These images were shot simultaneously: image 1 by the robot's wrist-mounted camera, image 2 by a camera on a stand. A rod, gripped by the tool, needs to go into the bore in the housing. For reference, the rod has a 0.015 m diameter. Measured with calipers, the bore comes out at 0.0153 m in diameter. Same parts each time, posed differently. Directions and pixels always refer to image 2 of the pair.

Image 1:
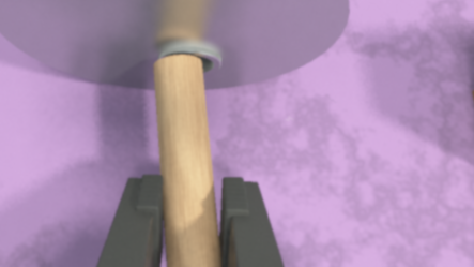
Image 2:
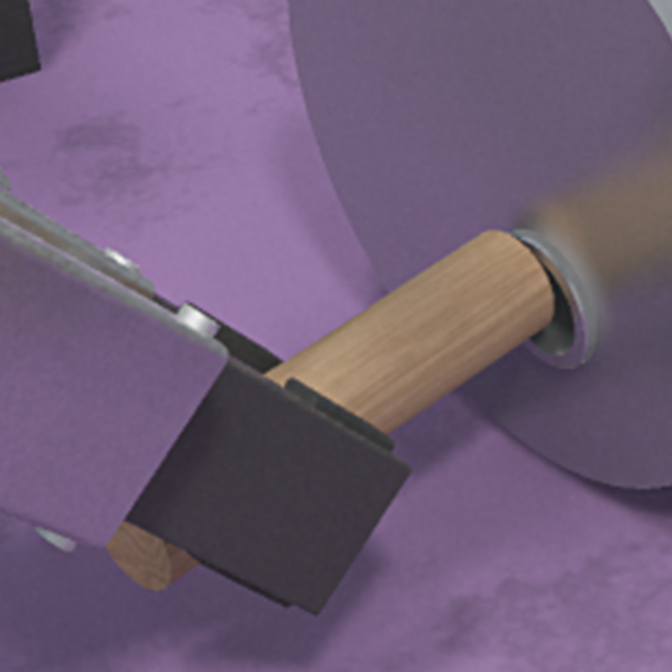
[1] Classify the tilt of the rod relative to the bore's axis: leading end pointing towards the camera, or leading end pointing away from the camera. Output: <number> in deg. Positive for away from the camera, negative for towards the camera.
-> 4
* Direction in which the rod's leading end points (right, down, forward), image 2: [0.72, -0.42, 0.56]

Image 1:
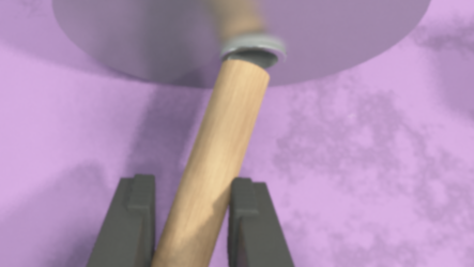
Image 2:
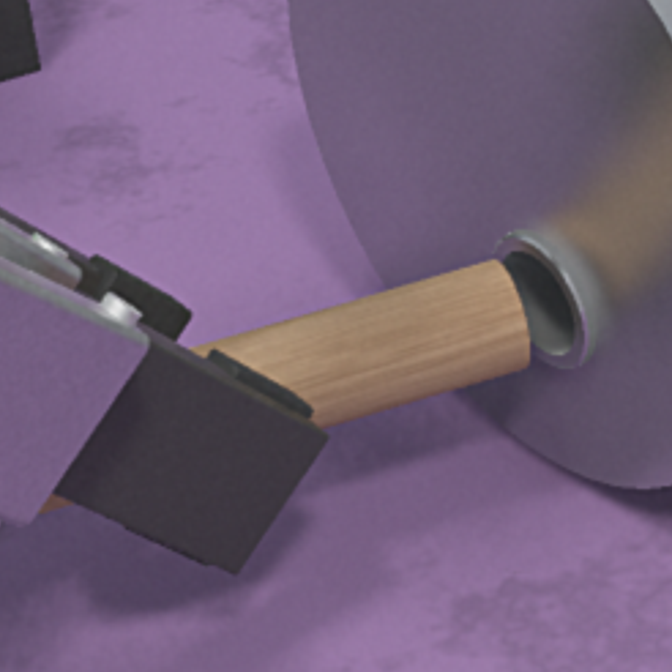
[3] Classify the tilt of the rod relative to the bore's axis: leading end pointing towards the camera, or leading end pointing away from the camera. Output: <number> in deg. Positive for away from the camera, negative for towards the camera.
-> -14
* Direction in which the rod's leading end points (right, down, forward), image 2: [0.94, -0.25, 0.24]

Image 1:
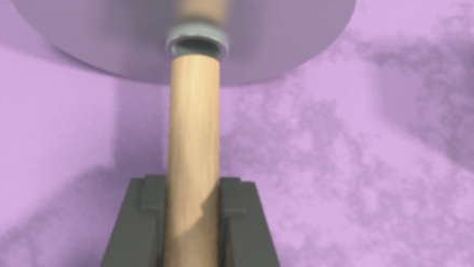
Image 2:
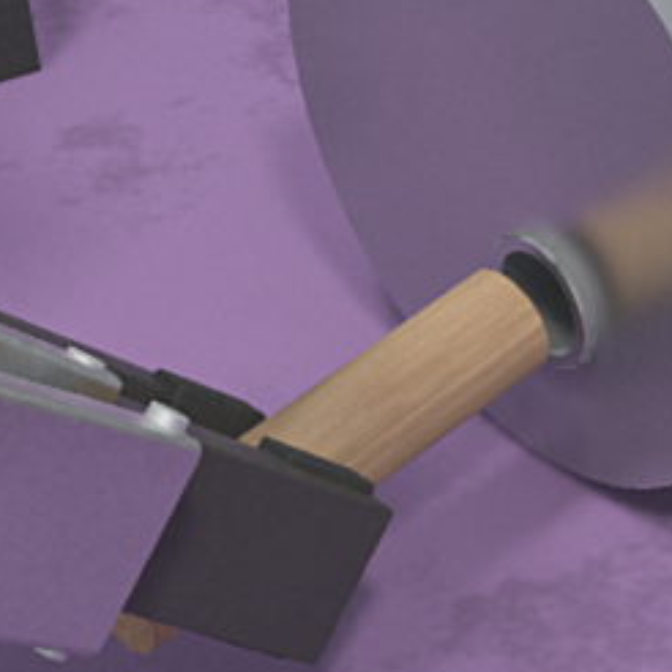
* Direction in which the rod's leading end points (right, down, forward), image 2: [0.74, -0.47, 0.49]

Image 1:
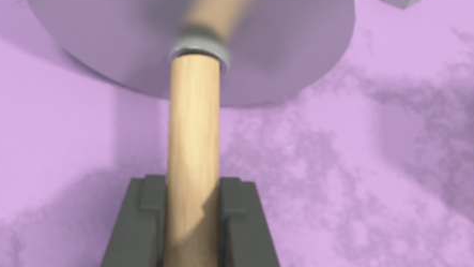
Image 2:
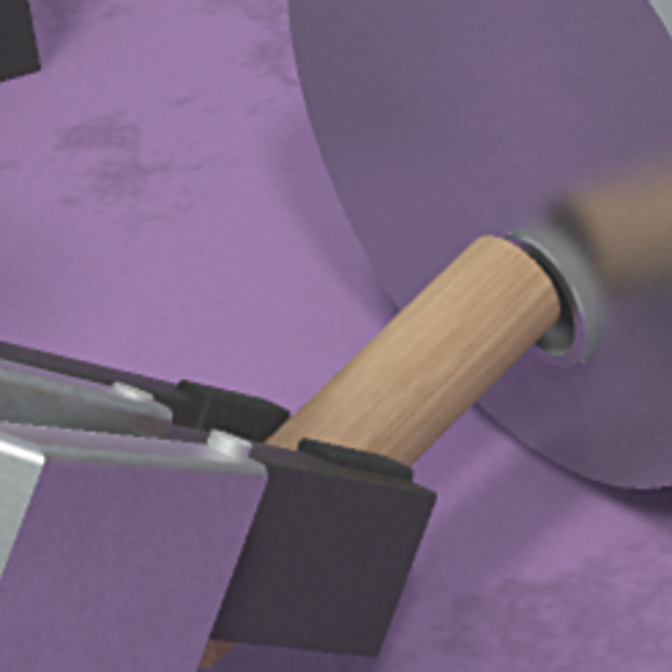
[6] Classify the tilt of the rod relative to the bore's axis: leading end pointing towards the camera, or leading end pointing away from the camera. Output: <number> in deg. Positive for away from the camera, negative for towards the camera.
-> 1
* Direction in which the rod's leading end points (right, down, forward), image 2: [0.64, -0.57, 0.52]

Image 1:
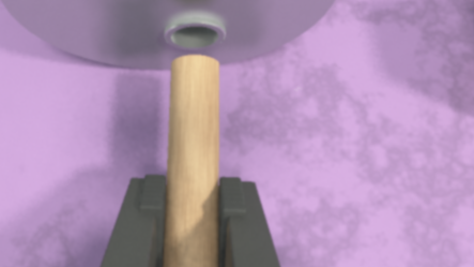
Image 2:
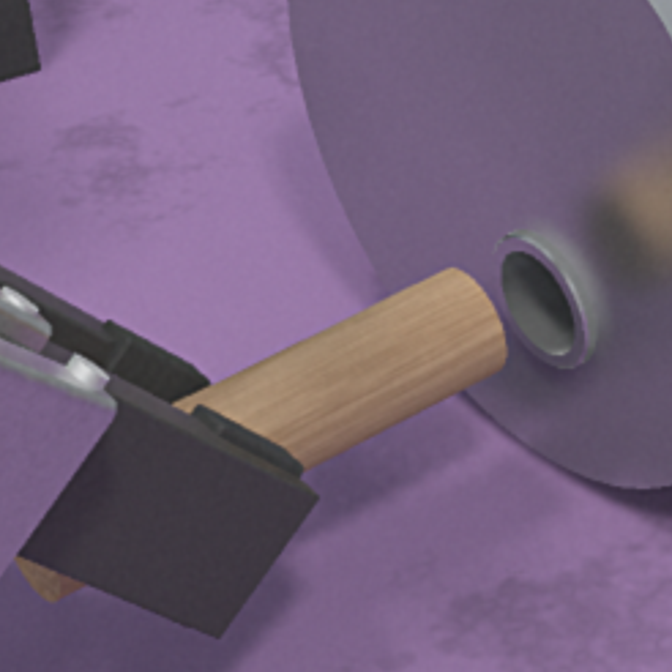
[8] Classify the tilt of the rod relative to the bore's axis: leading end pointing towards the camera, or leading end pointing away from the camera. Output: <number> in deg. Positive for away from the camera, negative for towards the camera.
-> -2
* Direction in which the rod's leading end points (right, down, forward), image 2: [0.81, -0.36, 0.46]

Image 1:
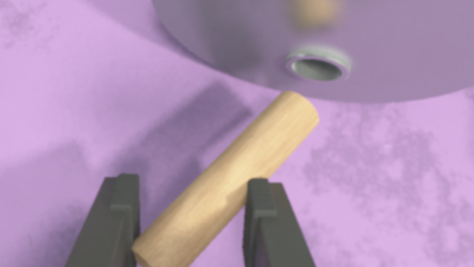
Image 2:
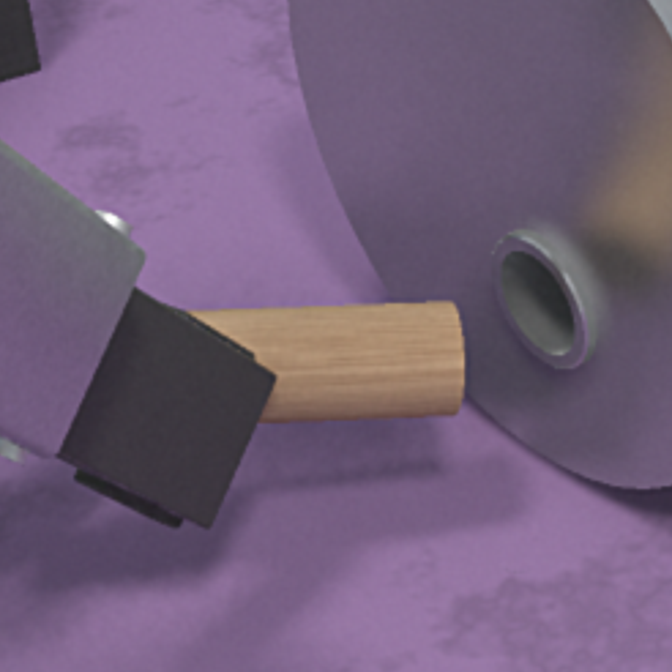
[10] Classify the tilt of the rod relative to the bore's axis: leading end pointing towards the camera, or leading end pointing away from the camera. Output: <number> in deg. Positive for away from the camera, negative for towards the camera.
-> -15
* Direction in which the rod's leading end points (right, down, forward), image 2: [0.98, -0.02, 0.18]
